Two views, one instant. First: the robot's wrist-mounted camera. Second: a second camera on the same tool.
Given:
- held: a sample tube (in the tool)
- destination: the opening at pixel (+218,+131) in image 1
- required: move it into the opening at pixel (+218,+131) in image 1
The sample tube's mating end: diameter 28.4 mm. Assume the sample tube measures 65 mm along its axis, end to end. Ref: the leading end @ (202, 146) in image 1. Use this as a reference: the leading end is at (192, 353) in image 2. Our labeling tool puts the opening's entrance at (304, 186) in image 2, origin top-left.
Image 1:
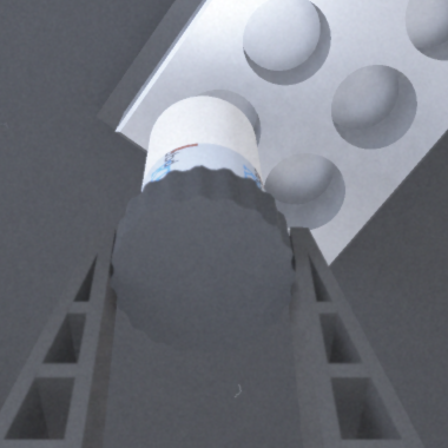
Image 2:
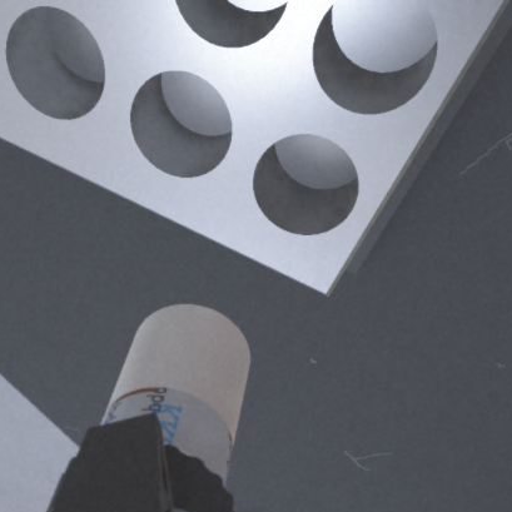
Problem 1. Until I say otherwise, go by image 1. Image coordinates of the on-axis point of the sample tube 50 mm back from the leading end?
(202, 239)
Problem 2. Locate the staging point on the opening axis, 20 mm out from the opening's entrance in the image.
(219, 146)
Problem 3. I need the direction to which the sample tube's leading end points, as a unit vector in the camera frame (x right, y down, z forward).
[0.00, -0.48, 0.87]
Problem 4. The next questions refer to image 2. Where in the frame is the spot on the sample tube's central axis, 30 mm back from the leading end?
(168, 433)
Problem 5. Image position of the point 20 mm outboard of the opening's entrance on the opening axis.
(290, 221)
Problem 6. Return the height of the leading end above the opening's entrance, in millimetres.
71.1 mm
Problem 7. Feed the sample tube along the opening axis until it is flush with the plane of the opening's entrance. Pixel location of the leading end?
(260, 208)
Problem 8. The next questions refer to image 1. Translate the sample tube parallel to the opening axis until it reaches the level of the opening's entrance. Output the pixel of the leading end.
(205, 91)
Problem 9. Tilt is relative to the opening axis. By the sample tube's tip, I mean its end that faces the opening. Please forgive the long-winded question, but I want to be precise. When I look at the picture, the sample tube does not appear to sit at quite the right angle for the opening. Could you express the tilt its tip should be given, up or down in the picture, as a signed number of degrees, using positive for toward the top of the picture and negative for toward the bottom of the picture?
-7°
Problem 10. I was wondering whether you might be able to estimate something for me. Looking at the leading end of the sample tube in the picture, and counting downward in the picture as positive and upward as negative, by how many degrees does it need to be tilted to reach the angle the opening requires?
+7°
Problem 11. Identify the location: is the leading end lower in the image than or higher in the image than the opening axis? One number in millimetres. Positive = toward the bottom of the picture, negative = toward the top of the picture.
-14.3
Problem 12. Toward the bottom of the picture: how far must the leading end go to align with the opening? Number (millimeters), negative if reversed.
+14.3
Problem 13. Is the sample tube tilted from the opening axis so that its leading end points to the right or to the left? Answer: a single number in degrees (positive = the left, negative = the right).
+1
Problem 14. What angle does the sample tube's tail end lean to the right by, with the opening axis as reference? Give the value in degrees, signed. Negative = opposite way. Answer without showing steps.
+1
